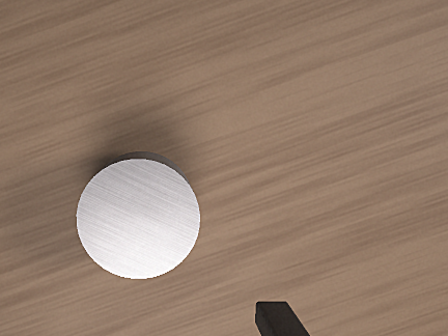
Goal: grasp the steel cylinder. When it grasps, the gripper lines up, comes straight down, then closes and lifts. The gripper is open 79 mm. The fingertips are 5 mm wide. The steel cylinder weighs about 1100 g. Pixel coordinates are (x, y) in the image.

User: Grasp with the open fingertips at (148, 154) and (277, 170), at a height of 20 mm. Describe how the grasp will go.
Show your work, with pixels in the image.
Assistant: Way in: a finger hits the steel cylinder at (130, 159).
Answer: A finger hits the steel cylinder on the way in.
